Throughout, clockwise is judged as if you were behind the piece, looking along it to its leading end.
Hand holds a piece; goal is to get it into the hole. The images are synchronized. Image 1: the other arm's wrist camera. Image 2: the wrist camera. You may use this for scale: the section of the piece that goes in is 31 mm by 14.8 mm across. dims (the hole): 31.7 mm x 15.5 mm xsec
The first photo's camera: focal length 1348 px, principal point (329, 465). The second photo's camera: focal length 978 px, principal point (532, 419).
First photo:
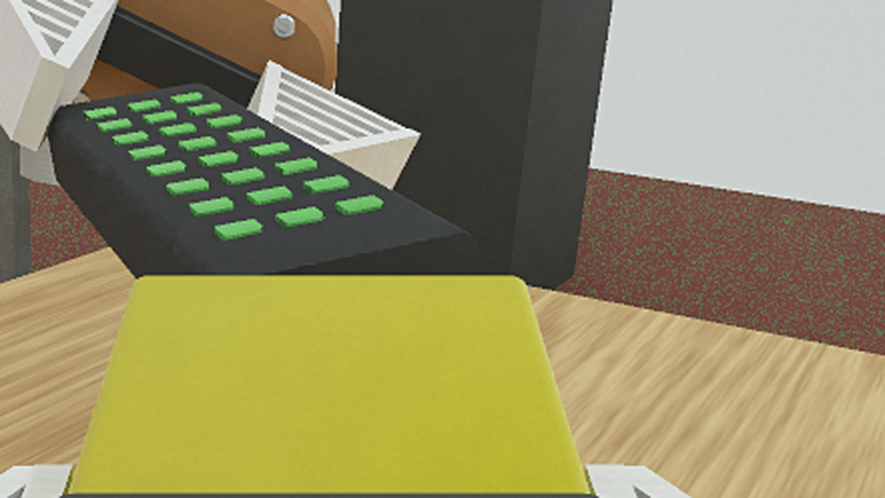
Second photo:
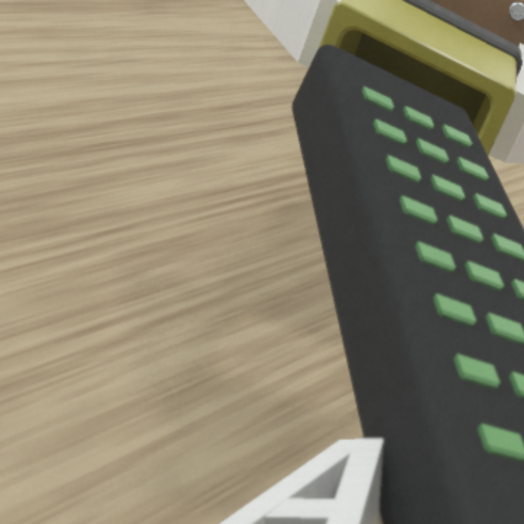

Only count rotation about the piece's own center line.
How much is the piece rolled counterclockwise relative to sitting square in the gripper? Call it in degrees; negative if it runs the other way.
-33
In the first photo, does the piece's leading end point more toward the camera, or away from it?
Toward
